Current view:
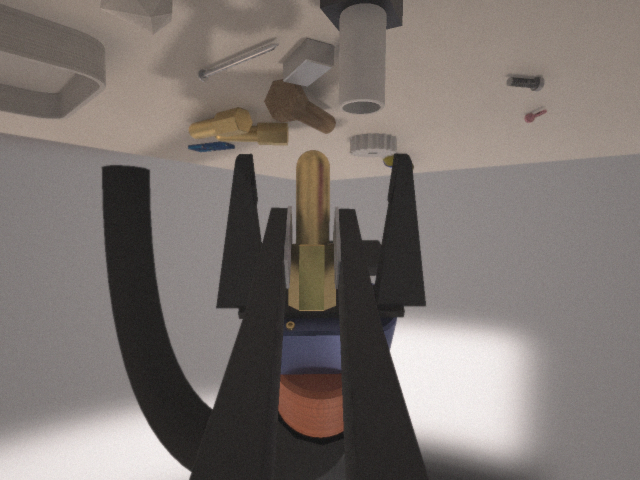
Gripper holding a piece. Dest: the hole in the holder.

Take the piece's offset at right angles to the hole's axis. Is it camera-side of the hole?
No.
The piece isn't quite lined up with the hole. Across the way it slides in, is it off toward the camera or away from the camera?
away
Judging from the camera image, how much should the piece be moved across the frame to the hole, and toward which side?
18.8 mm toward the right
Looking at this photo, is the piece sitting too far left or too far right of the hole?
It's sitting too far left.
